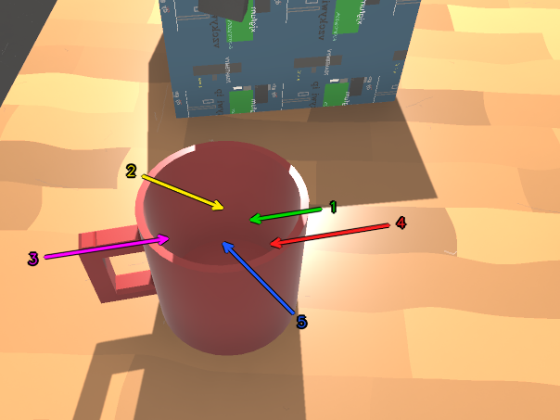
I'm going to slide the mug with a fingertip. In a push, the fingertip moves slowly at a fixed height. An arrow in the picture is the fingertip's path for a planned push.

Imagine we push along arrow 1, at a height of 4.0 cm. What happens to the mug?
It slides, and turns counterclockwise by about 10° (seen from above).
